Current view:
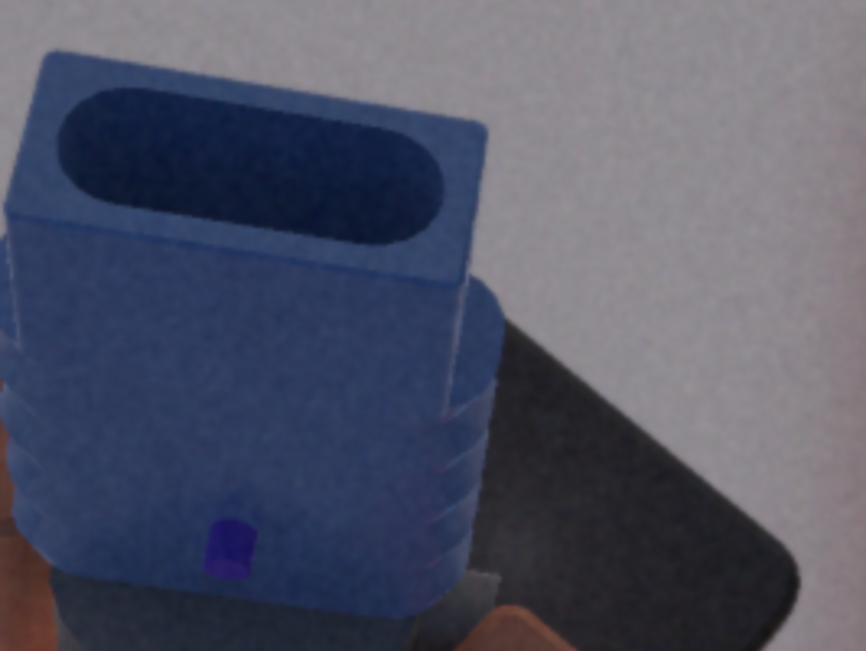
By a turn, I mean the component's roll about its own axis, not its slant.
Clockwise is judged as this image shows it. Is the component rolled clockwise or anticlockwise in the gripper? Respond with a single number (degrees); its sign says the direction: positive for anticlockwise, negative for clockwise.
31
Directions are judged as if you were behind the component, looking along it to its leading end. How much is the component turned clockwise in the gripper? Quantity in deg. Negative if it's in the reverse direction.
31
